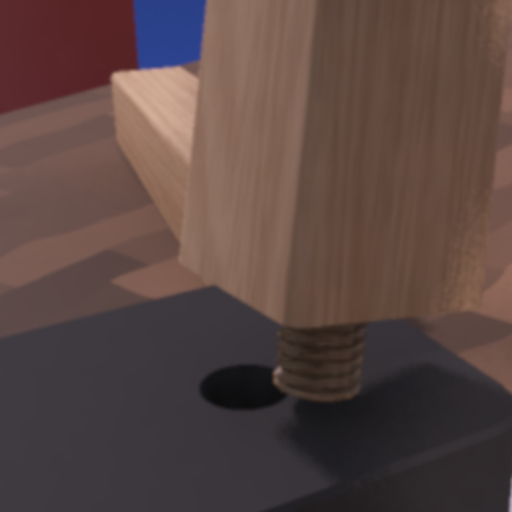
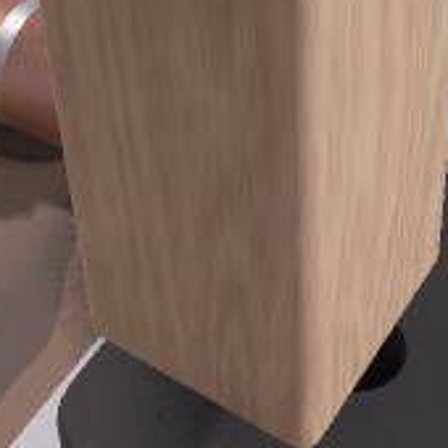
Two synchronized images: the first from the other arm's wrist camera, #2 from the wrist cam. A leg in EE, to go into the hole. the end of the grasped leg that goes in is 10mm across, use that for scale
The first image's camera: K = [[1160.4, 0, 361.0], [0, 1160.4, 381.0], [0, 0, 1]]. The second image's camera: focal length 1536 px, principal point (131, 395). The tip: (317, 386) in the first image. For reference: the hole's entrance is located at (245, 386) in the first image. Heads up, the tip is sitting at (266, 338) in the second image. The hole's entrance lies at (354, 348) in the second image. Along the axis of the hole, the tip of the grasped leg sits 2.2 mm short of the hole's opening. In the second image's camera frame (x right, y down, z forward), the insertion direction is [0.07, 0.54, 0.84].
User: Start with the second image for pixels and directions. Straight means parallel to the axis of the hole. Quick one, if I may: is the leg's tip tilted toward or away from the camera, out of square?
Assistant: Away
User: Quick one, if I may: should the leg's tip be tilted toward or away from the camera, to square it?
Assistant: Toward
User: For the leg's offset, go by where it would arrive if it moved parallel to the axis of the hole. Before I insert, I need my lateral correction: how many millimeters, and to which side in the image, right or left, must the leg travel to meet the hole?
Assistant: 8.9 mm, right
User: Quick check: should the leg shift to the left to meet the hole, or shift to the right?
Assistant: It should shift to the right.
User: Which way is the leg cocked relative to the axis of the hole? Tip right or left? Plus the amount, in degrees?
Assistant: 0°
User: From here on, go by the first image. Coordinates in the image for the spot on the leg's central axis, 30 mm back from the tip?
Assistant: (345, 113)
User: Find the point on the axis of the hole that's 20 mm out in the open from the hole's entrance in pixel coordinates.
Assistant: (240, 223)
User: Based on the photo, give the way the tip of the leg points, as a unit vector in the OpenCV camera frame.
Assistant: [-0.11, 0.93, 0.35]
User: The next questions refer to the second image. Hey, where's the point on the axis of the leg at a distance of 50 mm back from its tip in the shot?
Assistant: (257, 50)
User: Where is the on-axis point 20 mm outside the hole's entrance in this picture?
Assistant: (365, 224)
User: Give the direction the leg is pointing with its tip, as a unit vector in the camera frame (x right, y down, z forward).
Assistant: [0.09, 0.38, 0.92]
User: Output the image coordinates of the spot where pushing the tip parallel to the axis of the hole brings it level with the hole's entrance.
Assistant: (266, 350)
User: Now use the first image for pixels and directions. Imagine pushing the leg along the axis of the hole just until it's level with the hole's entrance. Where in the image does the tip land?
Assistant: (317, 403)
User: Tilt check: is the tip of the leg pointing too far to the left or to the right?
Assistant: left
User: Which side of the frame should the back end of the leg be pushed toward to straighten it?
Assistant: Left
